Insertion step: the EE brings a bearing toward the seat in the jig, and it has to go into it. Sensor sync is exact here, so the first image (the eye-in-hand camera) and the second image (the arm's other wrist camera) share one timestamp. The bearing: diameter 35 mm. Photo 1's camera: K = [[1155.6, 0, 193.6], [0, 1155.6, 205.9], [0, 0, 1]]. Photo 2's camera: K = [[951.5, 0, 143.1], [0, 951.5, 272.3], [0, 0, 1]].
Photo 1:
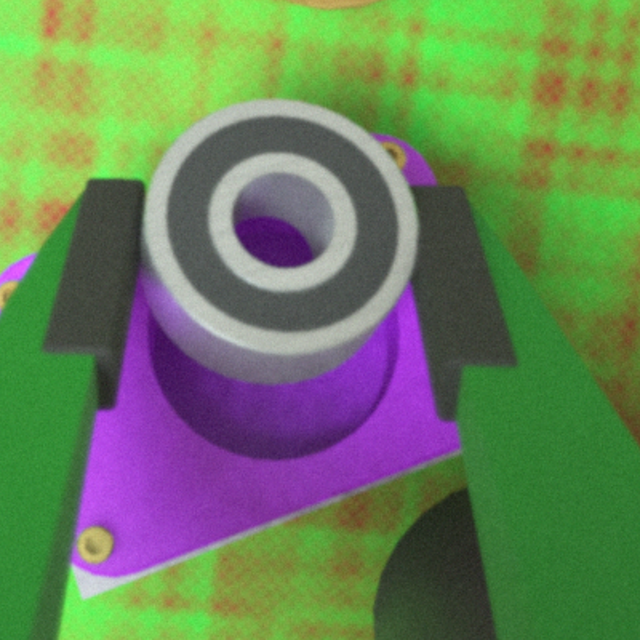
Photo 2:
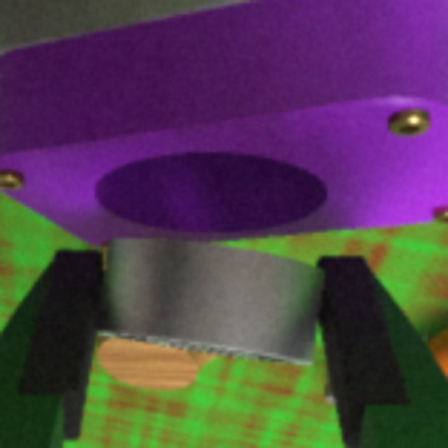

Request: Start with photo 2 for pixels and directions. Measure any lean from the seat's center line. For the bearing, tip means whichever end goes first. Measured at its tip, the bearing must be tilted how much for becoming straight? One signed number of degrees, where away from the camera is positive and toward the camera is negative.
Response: +9.0°

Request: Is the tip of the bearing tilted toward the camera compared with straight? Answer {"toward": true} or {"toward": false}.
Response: {"toward": true}

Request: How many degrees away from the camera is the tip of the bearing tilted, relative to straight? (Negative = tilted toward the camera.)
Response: -9.0°

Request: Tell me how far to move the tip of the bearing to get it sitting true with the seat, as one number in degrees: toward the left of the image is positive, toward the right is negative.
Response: 7.2°

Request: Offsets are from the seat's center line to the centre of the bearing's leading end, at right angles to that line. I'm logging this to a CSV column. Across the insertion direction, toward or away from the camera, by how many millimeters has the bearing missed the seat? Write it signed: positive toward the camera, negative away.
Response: -9

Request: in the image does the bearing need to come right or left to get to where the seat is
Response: left

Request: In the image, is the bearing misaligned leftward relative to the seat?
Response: No
